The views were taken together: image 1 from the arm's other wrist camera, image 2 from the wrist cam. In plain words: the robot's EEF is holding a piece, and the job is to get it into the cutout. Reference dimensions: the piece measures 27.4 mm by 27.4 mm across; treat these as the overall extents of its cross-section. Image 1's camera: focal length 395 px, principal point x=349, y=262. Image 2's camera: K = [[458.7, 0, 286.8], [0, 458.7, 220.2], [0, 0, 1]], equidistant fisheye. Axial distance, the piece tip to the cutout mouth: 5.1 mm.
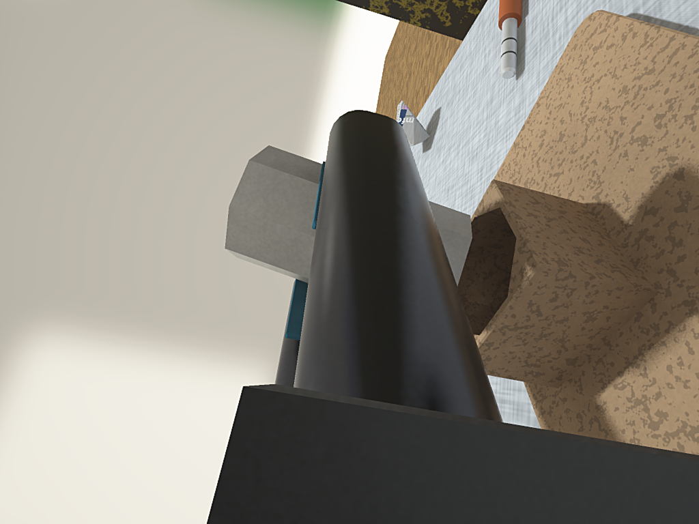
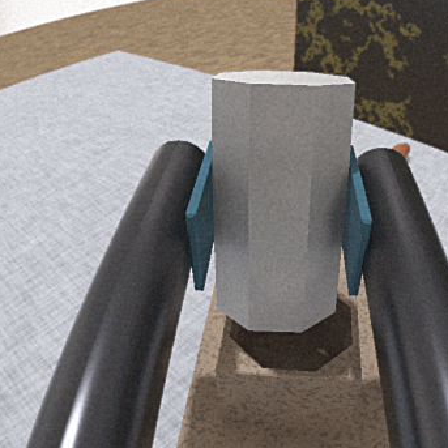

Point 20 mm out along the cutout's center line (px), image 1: x=396, y=253
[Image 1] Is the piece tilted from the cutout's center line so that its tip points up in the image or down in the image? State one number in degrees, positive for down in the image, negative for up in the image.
7
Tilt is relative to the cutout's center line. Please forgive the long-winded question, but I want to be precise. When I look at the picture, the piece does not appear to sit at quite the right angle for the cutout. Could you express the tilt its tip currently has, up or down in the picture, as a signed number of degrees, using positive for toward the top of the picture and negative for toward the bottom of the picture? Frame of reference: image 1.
-7°
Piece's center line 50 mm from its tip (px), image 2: x=283, y=84
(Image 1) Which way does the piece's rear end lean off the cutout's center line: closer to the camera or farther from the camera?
Farther
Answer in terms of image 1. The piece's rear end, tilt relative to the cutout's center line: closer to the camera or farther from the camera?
Farther
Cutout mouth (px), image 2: x=292, y=321
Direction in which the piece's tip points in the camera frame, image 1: [0.94, 0.33, -0.03]
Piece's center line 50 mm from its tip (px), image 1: x=258, y=205
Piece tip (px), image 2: x=276, y=297
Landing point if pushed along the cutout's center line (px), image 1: x=466, y=276
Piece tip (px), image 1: x=447, y=272
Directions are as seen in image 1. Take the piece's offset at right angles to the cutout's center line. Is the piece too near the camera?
No
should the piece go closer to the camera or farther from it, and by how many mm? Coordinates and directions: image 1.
closer to the camera, 4.9 mm
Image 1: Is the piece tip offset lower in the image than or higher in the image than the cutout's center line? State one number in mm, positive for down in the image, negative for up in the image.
1.6
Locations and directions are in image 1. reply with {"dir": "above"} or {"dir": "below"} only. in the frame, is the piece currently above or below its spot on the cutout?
{"dir": "below"}
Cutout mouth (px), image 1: x=476, y=271
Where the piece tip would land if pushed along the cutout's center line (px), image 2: x=275, y=311
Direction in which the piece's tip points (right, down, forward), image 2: [-0.04, 0.92, 0.40]
